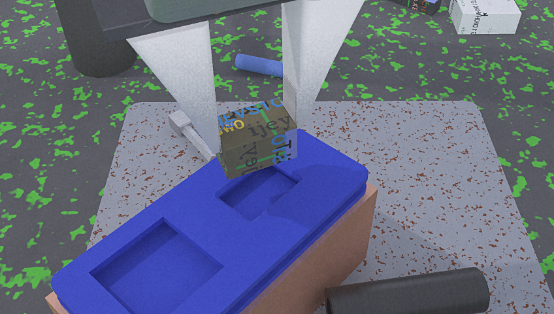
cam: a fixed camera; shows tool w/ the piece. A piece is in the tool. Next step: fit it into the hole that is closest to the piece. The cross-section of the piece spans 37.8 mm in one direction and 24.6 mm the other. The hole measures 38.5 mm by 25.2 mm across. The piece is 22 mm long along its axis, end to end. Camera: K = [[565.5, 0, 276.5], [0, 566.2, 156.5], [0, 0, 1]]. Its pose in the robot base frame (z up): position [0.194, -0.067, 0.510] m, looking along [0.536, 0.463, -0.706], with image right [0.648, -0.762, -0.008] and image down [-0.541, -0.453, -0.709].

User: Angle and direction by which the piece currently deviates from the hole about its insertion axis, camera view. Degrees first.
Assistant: 24° clockwise

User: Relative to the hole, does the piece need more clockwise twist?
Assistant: No.

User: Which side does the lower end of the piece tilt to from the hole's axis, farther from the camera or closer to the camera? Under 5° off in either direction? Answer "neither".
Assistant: neither

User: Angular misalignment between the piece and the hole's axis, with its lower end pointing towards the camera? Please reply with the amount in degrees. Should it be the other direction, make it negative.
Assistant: -1

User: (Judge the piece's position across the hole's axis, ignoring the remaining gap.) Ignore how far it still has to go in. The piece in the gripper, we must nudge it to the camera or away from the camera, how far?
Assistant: To the camera, 1.7 mm.

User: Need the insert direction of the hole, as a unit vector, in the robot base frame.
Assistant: [0.00, 0.00, -1.00]

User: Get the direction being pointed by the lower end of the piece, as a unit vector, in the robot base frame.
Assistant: [0.04, 0.00, -1.00]

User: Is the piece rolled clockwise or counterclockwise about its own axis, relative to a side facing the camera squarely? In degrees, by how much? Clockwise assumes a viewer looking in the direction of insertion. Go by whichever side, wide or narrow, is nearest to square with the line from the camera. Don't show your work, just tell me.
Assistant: 18° counterclockwise

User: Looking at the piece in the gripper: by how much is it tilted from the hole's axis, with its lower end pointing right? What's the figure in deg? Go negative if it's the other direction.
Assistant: 1

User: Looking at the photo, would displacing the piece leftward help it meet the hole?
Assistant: No

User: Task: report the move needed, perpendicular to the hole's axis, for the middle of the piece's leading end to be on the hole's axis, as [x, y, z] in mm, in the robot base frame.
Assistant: [-0.1, -2.3, 0.0]

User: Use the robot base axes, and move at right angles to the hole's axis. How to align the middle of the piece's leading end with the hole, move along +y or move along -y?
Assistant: -y

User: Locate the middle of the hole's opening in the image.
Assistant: [259, 186]

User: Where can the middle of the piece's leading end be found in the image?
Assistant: [254, 153]

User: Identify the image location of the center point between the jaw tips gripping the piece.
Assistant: [253, 132]

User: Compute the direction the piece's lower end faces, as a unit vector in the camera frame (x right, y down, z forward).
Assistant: [0.03, 0.69, 0.72]

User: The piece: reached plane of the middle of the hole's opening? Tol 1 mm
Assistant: no

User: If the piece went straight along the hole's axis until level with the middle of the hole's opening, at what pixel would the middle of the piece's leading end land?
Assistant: [256, 184]

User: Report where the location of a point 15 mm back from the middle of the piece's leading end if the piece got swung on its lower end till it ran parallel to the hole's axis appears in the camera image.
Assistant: [253, 131]
